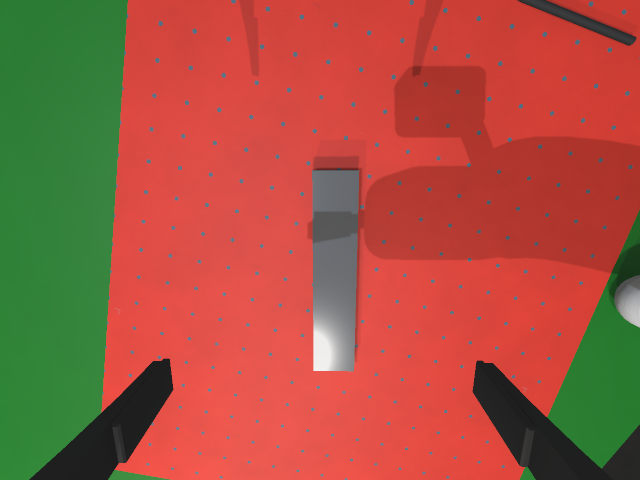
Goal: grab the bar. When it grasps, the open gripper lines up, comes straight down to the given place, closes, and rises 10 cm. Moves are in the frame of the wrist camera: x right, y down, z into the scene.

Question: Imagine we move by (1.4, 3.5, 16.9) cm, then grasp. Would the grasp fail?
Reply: No

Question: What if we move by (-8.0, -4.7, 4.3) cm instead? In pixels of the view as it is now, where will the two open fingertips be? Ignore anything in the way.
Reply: (36, 231) and (249, 231)

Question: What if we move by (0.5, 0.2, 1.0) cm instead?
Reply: (198, 367) and (474, 369)

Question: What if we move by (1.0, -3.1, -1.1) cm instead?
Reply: (189, 282) and (526, 283)

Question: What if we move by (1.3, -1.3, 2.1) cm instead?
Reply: (229, 318) and (481, 320)
